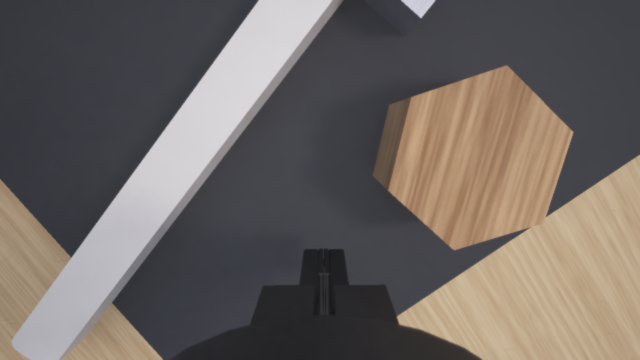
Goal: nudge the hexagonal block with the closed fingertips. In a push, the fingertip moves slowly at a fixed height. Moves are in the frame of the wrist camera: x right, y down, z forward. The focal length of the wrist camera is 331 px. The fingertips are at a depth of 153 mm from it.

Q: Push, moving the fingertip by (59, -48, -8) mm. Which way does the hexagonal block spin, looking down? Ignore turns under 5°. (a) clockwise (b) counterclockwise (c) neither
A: c

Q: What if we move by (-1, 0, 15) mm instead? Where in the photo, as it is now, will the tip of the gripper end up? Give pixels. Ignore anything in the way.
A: (321, 260)
